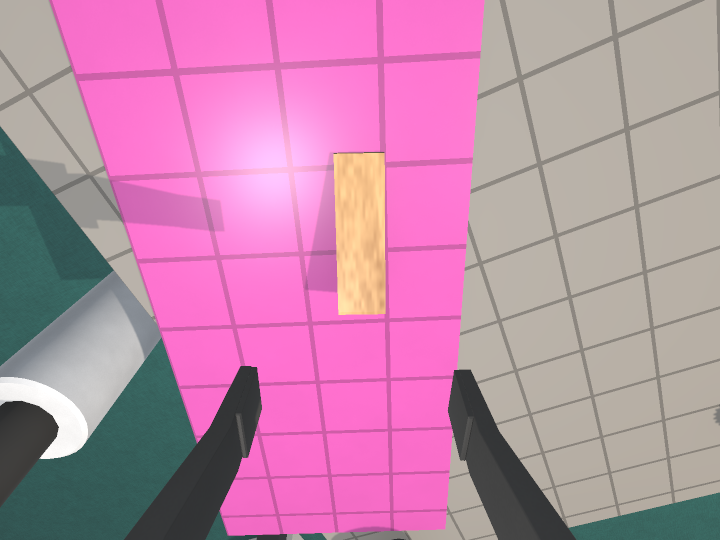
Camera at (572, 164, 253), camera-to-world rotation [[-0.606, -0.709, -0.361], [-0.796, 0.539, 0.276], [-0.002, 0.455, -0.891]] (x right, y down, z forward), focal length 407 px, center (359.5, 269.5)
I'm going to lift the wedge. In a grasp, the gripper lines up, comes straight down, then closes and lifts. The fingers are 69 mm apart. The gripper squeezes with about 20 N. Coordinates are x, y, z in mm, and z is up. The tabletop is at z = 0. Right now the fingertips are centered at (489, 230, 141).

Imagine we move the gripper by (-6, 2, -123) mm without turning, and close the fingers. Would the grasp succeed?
Yes.

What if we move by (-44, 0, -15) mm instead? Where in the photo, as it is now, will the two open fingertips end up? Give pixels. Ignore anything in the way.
(338, 424) and (497, 426)

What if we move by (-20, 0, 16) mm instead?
(290, 457) and (490, 460)
